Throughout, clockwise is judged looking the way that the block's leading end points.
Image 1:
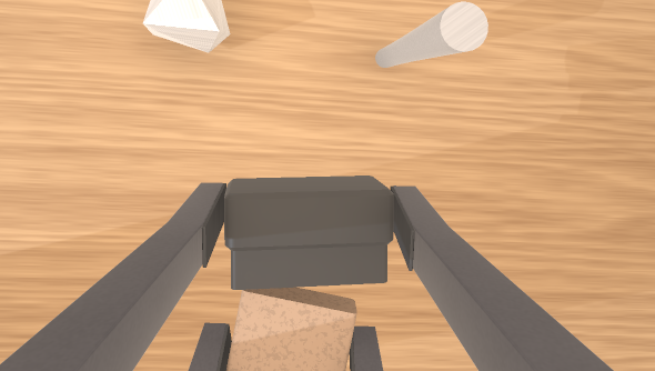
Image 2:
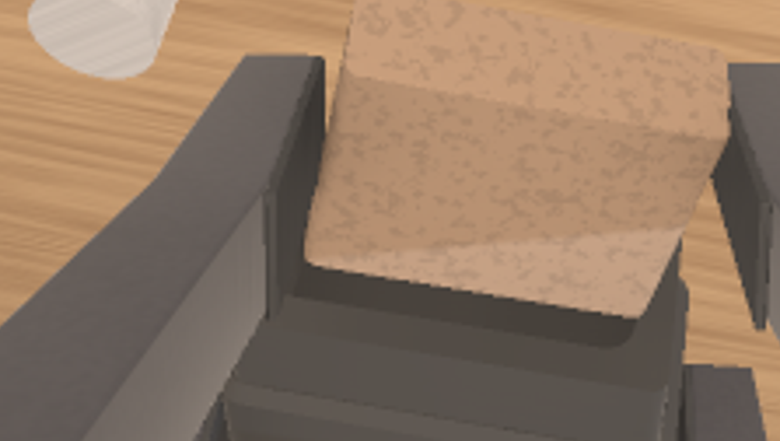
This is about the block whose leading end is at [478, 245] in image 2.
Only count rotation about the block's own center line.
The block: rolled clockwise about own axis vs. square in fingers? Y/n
Yes
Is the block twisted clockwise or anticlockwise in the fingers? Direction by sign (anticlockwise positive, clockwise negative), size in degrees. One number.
-2
